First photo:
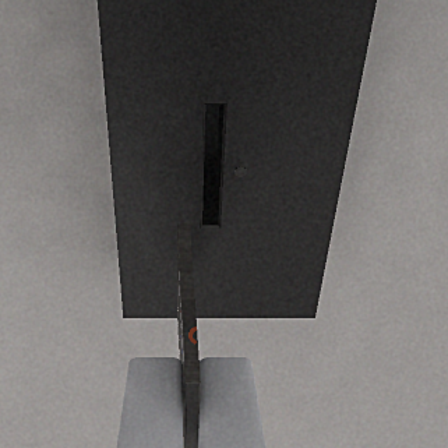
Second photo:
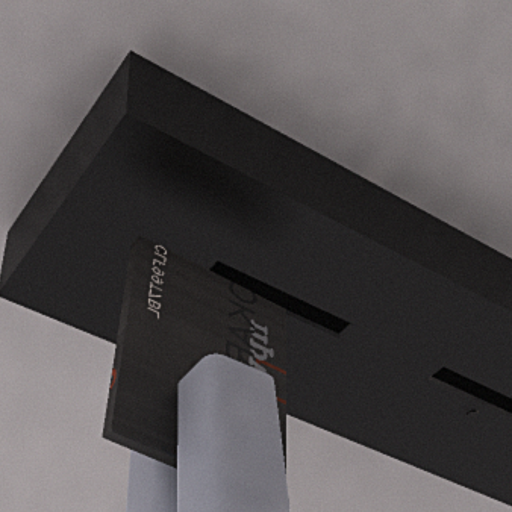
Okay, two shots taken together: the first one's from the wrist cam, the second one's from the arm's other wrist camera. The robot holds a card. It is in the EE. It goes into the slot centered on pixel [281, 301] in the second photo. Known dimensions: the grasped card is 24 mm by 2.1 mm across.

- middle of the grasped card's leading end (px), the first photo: (183, 271)
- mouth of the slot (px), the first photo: (212, 170)
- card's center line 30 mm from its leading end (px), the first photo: (191, 416)
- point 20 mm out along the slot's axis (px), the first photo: (216, 252)
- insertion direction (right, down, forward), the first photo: [0.00, -0.75, 0.67]
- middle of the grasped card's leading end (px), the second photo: (211, 276)
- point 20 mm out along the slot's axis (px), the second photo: (290, 405)
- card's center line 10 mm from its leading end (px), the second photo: (207, 331)
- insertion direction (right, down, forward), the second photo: [0.00, -0.74, 0.67]
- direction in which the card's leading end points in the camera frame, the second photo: [0.07, -0.75, 0.66]
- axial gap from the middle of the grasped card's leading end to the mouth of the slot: 7.7 mm
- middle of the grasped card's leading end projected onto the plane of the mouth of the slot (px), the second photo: (210, 238)
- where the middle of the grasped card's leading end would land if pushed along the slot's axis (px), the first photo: (183, 242)

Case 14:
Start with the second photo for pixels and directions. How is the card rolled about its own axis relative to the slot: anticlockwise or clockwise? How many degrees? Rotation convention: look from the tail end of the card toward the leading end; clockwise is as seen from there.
0°

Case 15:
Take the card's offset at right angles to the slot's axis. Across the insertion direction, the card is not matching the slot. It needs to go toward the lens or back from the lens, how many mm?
Back from the lens, 13.6 mm.

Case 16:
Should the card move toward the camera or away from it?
away

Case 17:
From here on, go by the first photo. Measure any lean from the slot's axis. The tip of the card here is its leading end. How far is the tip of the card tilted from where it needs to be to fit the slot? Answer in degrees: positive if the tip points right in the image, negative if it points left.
-2°

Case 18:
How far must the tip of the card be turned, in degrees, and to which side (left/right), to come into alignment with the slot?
2 degrees, right

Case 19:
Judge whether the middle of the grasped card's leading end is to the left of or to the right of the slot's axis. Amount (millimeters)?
left, 5.4 mm

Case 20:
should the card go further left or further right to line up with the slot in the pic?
further right
